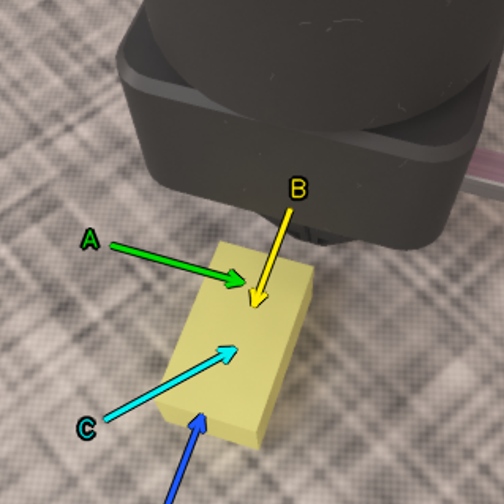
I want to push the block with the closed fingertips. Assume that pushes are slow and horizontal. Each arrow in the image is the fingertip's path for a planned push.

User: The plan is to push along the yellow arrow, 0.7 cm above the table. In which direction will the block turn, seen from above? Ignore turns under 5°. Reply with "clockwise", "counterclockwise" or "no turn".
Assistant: no turn
